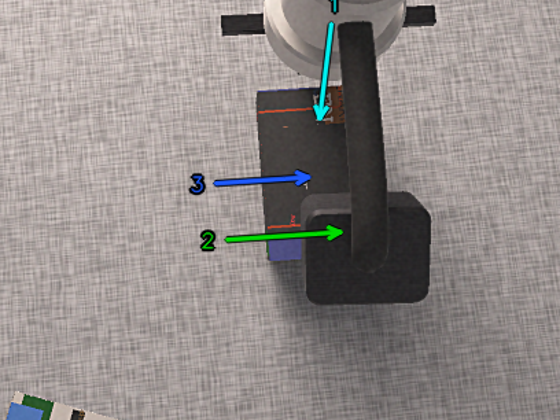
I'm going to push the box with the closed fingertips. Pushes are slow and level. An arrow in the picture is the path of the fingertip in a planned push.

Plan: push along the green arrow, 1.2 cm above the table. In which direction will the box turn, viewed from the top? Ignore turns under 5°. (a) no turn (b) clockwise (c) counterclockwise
c

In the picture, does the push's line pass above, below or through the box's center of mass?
Below it

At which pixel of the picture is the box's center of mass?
(316, 173)

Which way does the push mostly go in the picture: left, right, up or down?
right

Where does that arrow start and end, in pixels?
From (227, 239) to (339, 232)
